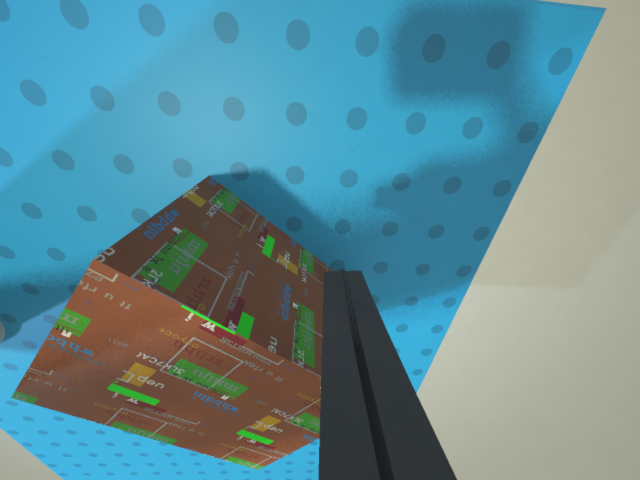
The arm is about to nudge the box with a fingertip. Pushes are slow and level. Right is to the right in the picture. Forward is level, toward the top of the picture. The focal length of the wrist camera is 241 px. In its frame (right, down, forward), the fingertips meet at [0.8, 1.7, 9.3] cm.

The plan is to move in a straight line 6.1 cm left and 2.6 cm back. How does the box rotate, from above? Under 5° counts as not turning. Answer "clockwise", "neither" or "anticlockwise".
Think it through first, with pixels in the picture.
The push goes from [341, 282] to [197, 333].
In the picture, it goes mostly left.
The center of mass is at [233, 323]. Projected to the push's height, it's at [211, 387].
The push's line passes above the center of mass.
Pushing left, above the center of mass, turns it counterclockwise.
Answer: anticlockwise

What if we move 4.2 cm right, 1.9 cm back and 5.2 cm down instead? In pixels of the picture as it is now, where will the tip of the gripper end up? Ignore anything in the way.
[398, 250]

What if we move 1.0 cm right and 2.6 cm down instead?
[355, 246]

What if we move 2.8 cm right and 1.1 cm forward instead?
[420, 258]

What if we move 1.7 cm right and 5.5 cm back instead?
[370, 367]

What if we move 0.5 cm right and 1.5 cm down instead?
[349, 260]

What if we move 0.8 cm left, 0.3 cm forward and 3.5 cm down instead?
[317, 232]

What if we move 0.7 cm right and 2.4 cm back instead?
[354, 325]

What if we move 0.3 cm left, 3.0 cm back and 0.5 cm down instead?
[331, 327]
